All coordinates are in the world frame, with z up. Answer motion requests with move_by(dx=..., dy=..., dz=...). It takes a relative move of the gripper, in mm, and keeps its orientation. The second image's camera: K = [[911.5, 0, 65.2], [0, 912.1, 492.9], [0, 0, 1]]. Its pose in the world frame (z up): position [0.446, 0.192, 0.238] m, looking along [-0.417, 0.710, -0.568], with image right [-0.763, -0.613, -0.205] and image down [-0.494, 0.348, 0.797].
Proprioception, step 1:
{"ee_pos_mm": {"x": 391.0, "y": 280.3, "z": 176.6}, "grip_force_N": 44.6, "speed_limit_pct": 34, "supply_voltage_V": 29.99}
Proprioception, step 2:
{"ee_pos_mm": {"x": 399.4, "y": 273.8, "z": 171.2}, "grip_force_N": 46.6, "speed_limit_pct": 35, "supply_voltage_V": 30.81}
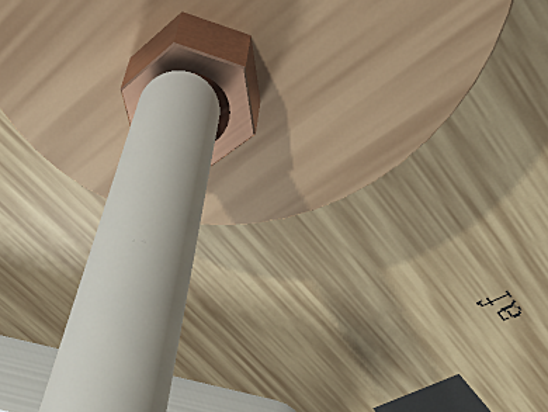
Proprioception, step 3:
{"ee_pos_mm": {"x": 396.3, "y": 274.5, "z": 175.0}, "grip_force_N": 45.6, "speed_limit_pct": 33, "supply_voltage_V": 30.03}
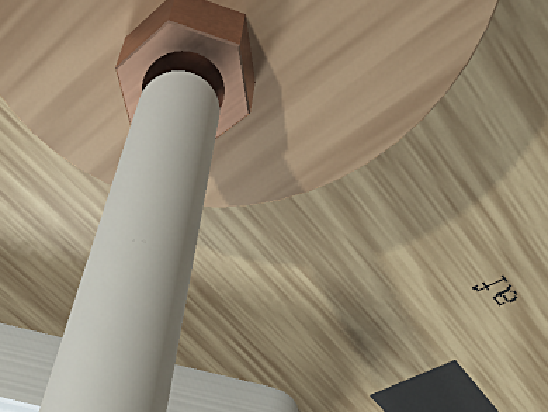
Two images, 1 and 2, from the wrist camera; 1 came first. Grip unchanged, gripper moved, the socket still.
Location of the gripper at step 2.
{"x": 399.4, "y": 273.8, "z": 171.2}
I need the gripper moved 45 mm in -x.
move_by(dx=-45.0, dy=0.0, dz=0.0)
